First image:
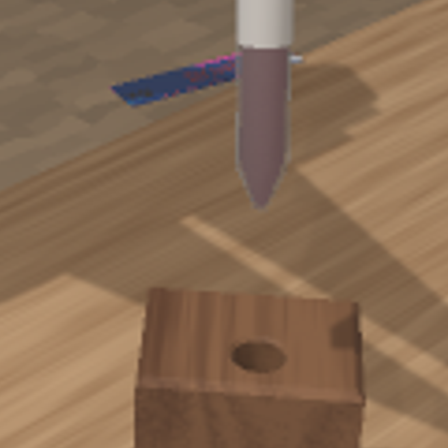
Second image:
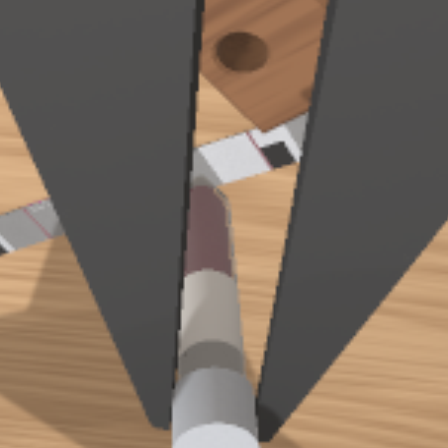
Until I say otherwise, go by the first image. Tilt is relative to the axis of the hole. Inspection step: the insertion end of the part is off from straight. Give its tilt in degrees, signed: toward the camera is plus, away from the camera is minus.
13.3°
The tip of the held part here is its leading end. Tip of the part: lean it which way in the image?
Left
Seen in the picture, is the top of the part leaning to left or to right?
left
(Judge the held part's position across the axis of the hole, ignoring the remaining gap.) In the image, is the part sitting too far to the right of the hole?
No
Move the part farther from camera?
Yes
